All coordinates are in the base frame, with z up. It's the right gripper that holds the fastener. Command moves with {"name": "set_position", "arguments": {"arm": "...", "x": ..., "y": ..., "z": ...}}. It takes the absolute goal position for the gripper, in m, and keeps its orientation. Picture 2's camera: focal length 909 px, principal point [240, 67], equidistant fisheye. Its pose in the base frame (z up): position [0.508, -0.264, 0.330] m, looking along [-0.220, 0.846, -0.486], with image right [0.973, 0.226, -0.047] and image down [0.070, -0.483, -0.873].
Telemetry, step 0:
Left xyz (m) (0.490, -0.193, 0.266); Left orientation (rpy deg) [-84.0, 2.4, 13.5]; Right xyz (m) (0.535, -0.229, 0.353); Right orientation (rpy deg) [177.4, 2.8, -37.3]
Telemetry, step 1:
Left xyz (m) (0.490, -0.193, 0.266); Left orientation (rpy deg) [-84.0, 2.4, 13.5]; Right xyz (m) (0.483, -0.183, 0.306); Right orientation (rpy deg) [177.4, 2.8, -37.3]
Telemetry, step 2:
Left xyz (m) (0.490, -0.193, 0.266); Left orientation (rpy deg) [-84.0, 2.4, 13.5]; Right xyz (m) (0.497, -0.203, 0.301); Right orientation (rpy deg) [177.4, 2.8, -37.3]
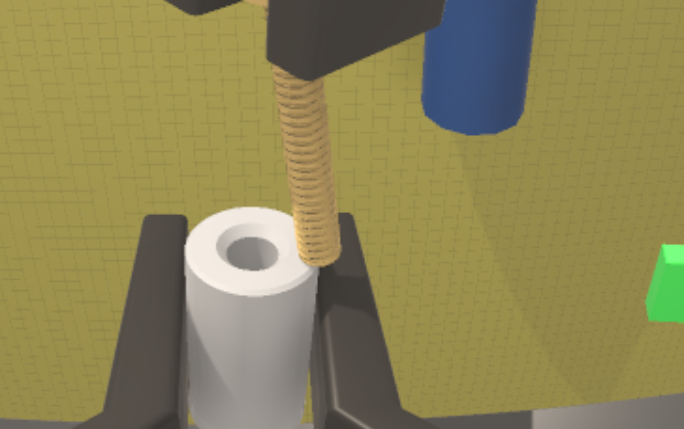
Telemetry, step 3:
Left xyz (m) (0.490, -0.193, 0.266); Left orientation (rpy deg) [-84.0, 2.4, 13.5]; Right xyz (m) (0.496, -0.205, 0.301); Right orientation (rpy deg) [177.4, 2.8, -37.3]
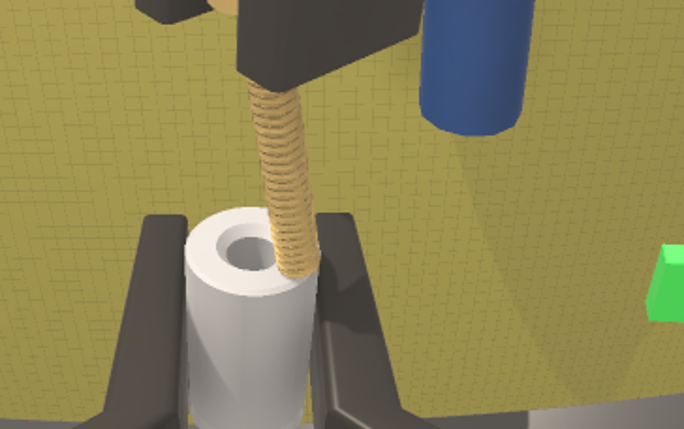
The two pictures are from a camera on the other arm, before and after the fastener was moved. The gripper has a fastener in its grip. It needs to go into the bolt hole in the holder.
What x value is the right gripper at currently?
0.496 m
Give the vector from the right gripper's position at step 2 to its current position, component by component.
(-0.001, -0.002, 0.000)
